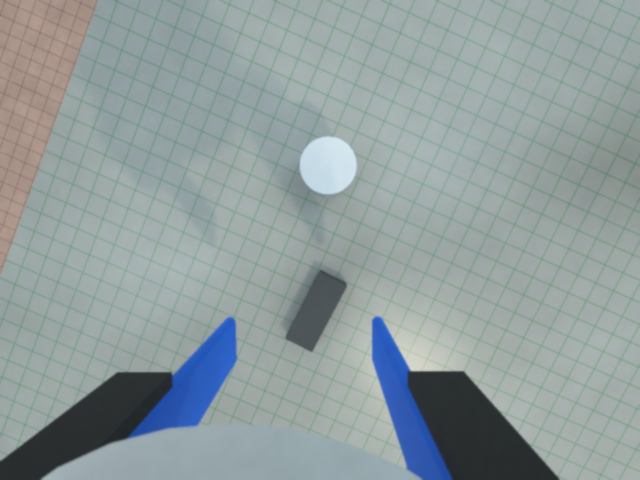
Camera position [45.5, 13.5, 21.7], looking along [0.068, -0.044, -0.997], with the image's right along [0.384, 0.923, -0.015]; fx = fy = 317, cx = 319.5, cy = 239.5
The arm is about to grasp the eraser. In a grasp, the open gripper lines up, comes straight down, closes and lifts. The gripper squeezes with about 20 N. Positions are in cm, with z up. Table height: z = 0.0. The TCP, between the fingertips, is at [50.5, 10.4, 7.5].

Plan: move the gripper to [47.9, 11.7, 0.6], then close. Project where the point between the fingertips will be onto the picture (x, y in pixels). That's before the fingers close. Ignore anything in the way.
[314, 257]

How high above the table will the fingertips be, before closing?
0.6 cm

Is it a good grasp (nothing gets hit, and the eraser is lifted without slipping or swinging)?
No.

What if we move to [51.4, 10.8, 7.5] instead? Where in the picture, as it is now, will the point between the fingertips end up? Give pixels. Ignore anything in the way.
[319, 353]

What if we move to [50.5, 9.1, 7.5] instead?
[278, 349]

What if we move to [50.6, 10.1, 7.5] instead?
[298, 344]

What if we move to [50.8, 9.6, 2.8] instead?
[299, 319]

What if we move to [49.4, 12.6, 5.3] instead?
[338, 289]

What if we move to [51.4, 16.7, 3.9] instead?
[416, 288]

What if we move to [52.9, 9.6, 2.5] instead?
[313, 347]

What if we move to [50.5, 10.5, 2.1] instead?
[310, 305]
